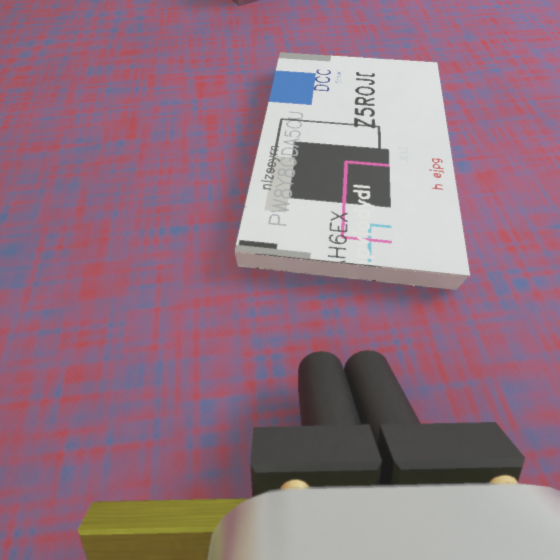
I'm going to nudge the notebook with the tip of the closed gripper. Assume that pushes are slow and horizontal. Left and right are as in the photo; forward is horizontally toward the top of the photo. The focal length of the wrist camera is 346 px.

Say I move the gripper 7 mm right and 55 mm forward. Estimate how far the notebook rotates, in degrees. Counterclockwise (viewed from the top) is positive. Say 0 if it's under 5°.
0

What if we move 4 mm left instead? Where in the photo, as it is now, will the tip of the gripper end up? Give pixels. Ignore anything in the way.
(329, 375)
